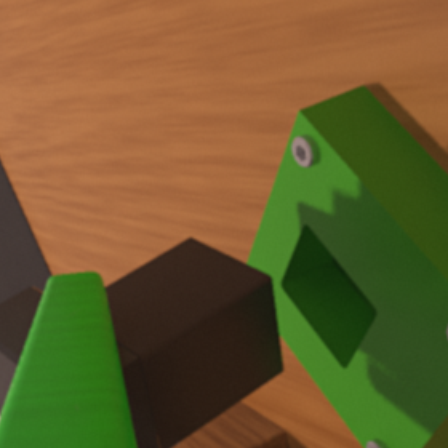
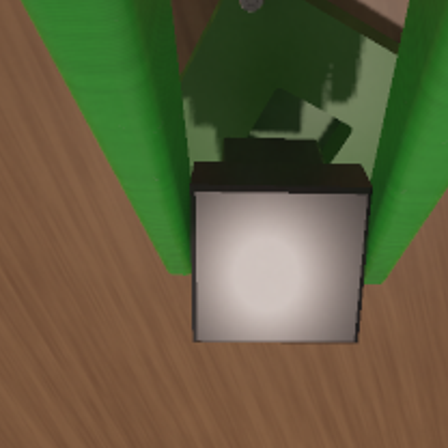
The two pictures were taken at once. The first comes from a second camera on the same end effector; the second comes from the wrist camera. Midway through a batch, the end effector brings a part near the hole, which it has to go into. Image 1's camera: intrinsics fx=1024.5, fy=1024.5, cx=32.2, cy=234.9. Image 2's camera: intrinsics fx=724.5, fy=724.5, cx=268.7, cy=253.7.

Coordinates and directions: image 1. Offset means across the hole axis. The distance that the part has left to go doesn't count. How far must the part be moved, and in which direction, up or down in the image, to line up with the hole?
6 mm down

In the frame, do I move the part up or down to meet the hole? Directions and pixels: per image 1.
down

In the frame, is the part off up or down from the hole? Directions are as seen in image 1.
up

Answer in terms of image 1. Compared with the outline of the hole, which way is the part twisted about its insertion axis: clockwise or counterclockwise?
It's twisted counterclockwise.

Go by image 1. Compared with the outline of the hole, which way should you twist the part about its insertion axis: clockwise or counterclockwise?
Twist it clockwise.

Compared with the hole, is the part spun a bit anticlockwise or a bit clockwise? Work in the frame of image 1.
anticlockwise

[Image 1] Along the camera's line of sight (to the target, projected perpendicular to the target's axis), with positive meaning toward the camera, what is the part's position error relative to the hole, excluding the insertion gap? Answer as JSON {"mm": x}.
{"mm": 2}

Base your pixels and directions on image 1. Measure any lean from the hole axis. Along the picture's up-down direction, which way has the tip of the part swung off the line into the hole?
Upward

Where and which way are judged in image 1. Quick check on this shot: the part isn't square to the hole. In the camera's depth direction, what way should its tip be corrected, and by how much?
Toward the camera, 5°

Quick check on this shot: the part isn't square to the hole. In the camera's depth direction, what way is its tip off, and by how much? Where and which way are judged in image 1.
Away from the camera, 5°
